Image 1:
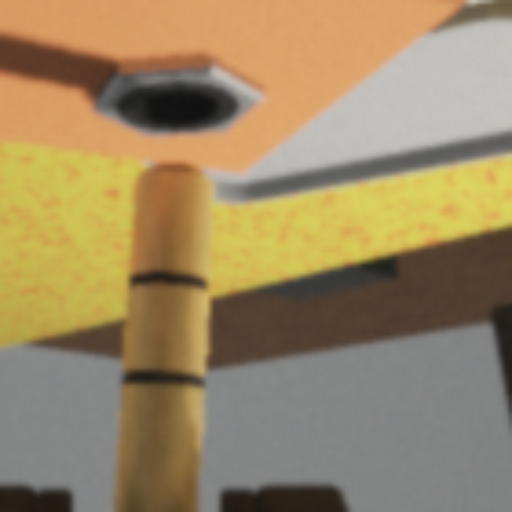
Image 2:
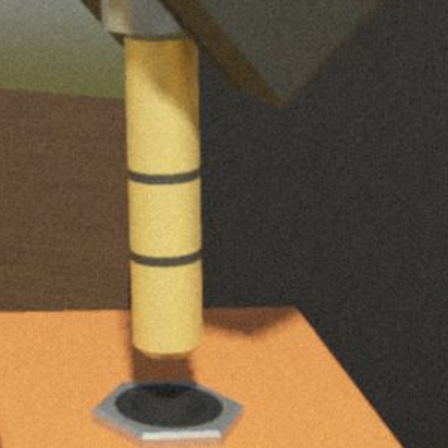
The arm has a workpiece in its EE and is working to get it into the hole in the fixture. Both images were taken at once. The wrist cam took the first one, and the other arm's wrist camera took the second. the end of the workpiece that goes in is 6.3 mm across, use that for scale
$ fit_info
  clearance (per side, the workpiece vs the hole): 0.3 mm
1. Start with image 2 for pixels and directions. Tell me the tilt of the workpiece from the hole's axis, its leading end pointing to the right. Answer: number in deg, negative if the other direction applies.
4

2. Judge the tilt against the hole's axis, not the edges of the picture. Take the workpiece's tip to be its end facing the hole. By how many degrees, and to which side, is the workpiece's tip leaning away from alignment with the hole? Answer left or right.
4 degrees, right

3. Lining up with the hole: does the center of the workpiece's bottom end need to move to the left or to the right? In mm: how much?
Right, 0.3 mm

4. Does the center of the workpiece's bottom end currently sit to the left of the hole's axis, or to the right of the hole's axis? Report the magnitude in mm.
Left, 0.3 mm

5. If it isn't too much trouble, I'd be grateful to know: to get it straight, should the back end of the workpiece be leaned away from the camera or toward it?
Toward

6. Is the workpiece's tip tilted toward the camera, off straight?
Yes.
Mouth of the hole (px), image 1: (177, 108)
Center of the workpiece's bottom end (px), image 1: (174, 171)
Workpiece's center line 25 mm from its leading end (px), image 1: (157, 488)
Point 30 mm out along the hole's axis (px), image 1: (180, 482)
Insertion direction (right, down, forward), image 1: [0.00, -0.96, 0.27]
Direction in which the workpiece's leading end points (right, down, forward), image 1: [0.06, -0.97, 0.23]
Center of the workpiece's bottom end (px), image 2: (167, 351)
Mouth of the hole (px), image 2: (168, 405)
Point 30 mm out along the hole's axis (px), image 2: (185, 88)
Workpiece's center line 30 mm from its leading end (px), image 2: (160, 24)
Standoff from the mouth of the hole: 5.4 mm
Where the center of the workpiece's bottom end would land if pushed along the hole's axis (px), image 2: (165, 405)
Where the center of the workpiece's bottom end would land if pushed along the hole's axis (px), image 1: (174, 109)

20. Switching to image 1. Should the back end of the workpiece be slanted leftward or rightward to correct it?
It should be slanted rightward.

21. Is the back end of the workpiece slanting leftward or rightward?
It slants leftward.
